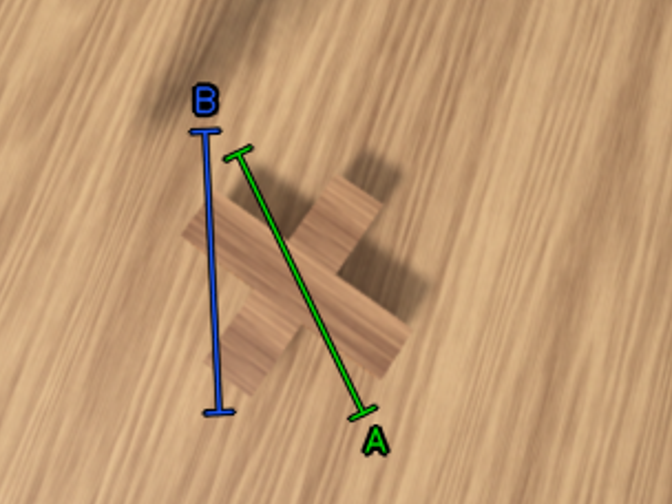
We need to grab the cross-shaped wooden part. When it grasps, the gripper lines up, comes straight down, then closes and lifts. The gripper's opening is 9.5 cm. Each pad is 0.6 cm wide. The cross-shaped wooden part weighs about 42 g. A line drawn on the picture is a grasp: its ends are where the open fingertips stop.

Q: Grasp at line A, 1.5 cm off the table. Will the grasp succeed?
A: Yes
